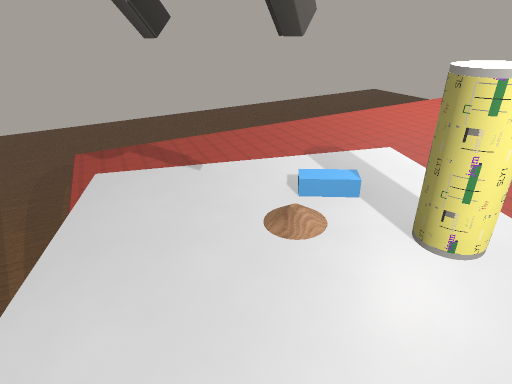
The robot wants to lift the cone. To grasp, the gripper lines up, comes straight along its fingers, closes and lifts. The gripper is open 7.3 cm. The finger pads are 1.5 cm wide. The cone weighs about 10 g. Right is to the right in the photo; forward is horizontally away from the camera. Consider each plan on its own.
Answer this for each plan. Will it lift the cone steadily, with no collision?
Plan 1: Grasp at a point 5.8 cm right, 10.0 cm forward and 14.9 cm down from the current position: No.
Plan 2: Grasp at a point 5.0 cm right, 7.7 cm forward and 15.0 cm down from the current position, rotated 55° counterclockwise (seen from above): No.
